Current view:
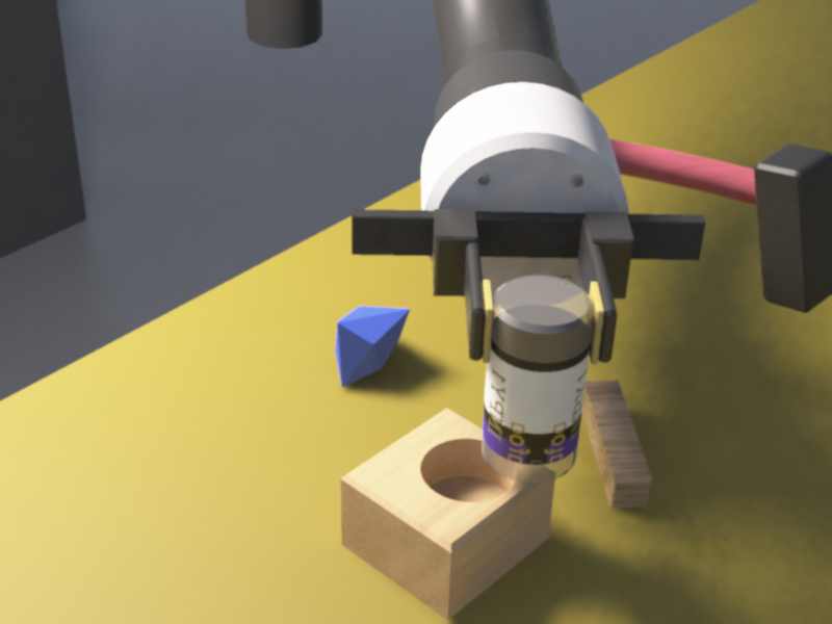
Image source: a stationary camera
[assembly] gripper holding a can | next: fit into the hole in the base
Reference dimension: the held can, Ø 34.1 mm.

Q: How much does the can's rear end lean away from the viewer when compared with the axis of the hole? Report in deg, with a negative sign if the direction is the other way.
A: 0

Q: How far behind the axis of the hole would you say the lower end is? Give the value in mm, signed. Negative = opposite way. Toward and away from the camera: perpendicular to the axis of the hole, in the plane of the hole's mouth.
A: -3

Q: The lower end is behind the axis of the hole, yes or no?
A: No
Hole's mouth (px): [468, 469]
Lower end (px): [528, 455]
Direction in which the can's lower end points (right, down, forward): [-0.02, 0.83, 0.56]
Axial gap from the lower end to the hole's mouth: 12 mm
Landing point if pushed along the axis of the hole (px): [526, 480]
